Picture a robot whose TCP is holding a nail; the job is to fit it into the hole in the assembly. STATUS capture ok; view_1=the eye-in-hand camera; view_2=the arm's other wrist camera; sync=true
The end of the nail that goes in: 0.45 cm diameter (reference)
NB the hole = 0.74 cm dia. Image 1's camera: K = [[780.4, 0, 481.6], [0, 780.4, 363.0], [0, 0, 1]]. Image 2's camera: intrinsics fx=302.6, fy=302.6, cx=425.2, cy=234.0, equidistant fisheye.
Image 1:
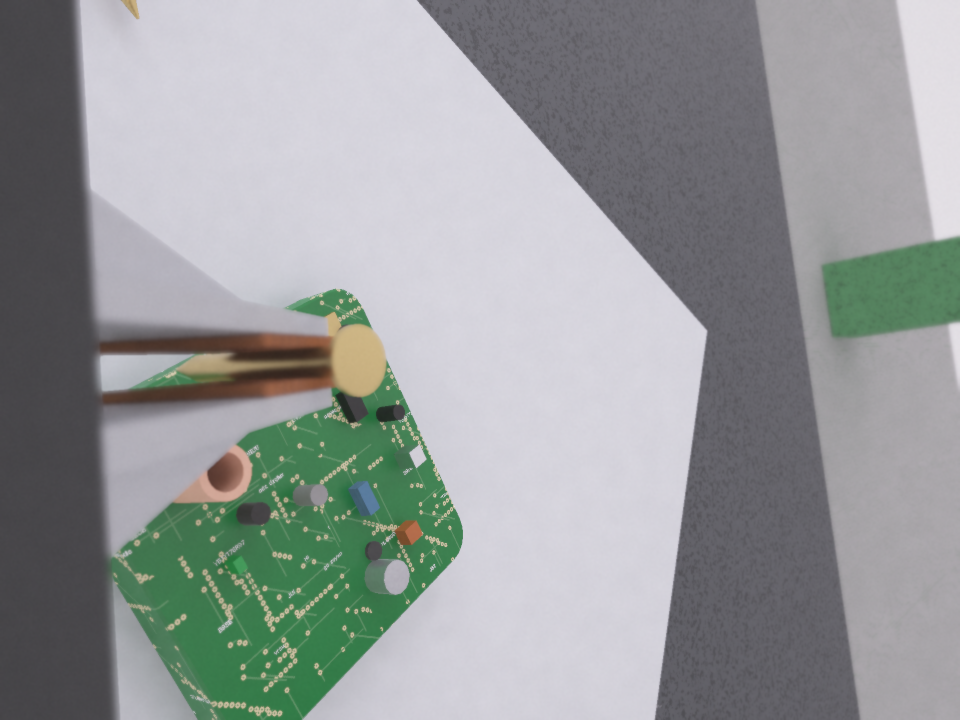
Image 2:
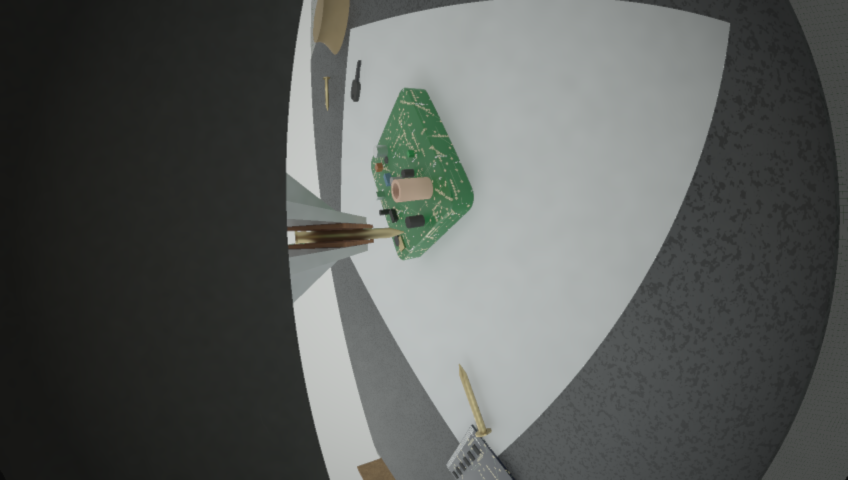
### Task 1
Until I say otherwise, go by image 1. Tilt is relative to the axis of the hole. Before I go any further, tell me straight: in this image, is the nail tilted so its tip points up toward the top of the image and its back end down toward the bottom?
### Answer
Yes
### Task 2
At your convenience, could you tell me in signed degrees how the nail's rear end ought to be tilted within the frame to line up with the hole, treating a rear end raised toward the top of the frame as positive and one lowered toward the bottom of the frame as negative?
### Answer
+6°
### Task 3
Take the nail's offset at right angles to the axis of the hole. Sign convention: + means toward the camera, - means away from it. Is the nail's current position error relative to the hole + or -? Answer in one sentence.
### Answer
The error is +.
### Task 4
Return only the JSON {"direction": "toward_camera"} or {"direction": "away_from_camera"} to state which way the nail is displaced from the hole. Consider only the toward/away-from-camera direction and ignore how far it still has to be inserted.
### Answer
{"direction": "toward_camera"}
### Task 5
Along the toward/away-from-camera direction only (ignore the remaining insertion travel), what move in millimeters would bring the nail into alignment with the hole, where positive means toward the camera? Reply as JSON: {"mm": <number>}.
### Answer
{"mm": -7.4}
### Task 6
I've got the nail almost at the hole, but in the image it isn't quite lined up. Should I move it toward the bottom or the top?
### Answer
bottom
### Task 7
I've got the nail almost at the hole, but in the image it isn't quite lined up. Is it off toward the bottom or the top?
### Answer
top
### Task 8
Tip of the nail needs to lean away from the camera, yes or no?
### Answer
Yes
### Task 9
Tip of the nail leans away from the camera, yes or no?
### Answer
No
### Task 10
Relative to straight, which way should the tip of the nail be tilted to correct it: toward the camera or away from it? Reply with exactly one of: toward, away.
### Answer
away
